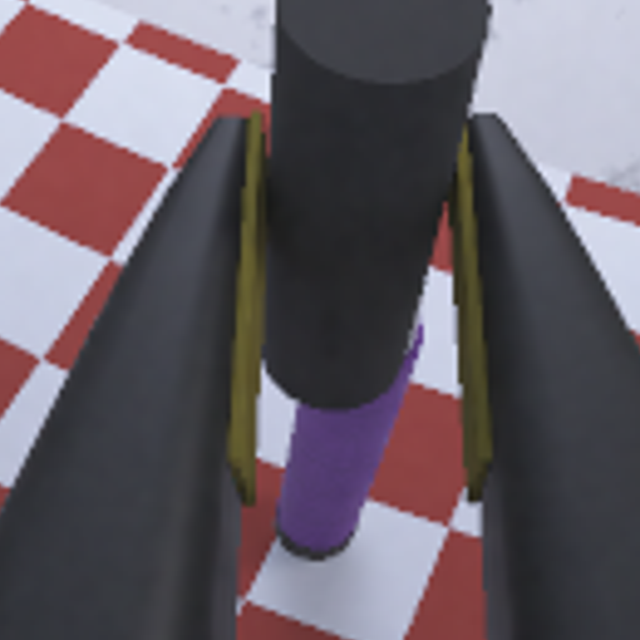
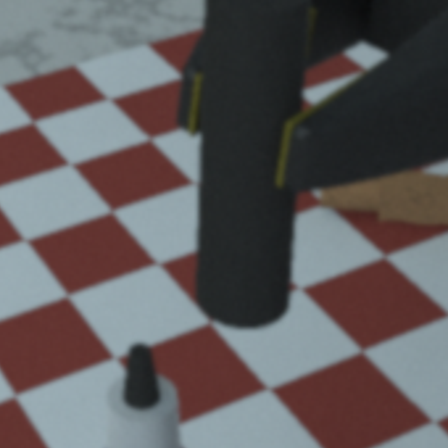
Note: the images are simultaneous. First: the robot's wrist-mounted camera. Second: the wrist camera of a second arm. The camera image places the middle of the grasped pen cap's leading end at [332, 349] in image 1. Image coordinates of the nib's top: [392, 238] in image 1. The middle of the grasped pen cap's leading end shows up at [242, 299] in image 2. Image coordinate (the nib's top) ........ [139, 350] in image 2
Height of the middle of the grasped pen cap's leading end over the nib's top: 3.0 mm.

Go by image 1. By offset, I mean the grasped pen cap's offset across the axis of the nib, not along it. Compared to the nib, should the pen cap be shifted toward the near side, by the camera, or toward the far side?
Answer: Toward the far side, 17.6 mm.
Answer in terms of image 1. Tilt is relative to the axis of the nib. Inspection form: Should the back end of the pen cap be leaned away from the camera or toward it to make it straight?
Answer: The back end should be leaned 2° away from the camera.
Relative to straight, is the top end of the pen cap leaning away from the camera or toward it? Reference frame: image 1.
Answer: It leans 2 degrees toward the camera.
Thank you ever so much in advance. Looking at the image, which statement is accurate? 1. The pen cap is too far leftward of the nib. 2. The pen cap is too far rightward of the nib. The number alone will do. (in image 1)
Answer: 1
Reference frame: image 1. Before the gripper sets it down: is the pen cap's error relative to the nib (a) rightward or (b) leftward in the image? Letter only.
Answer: b
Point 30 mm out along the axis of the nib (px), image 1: [433, 71]
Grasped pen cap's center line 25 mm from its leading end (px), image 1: [351, 226]
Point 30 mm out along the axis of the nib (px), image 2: [133, 187]
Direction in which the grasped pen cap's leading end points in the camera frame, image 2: [0.02, 0.90, 0.43]
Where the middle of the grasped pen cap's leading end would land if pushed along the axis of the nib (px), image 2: [242, 314]
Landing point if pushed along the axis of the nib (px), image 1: [329, 361]
